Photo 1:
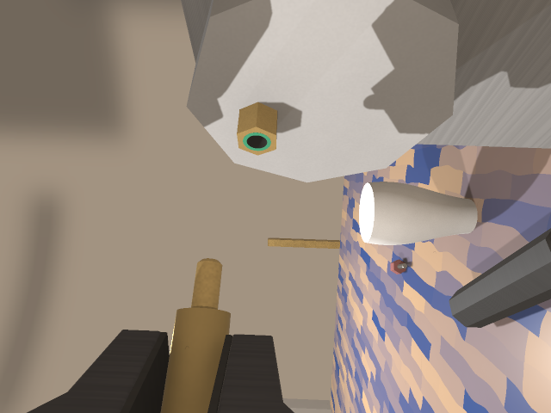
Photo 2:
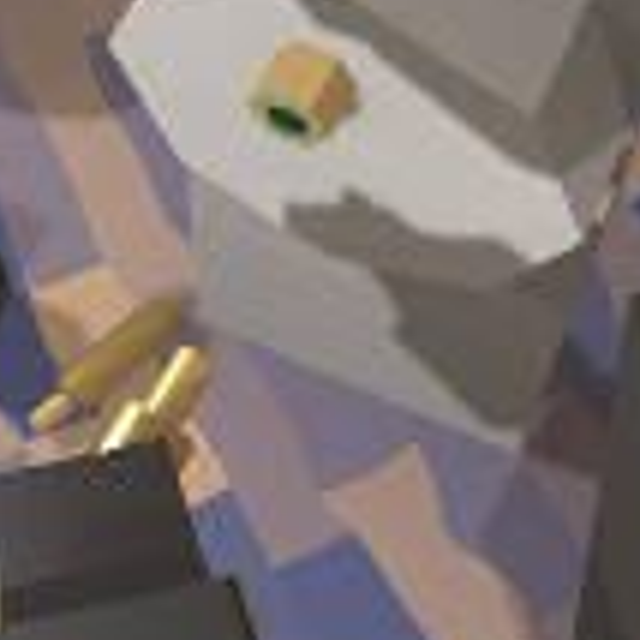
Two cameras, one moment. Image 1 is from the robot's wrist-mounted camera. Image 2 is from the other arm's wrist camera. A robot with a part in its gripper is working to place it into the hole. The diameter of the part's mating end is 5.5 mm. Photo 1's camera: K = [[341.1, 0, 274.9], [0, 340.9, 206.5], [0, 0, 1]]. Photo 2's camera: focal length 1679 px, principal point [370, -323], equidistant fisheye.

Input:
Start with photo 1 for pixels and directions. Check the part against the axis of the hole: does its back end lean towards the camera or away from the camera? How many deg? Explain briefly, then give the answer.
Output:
If it were straight, the part would be seen about 71° from end-on
It's seen about 73° from end-on
Its back end leans 73 - 71 = 2° away from the camera, so its leading end points towards the camera
Answer: Away, 2°

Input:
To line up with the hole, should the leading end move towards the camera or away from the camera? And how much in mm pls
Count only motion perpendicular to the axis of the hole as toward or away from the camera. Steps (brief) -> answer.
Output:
Photo 1: leading end at [210, 261], hole at [256, 141]
Photo 2: leading end at [200, 354], hole at [288, 120]
Let g be the gap along the axis, d the offset away from photo 1's camera, and s the offset to the right in photo 1
s ≈ -8.5 mm
In photo 1 it looks 26.6 mm out along the axis: 0.78 g + 0.63 d + 0.03 s = 26.6
In photo 2 it looks 5.0 mm across the axis (right is positive): -1.0 d + 0.1 s = 5.0
Solving: g = 39.2 mm, d = -5.8 mm
Answer: Away, 5.8 mm
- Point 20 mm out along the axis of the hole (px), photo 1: [252, 201]
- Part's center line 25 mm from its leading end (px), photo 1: [194, 389]
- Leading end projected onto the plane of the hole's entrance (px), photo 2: [336, 112]
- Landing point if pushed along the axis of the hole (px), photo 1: [228, 124]

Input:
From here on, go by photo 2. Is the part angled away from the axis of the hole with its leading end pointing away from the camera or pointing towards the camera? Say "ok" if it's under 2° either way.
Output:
ok

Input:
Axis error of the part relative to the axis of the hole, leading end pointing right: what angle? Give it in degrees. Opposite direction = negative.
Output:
2

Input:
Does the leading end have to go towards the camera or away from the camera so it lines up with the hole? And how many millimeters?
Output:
Away, 9.0 mm
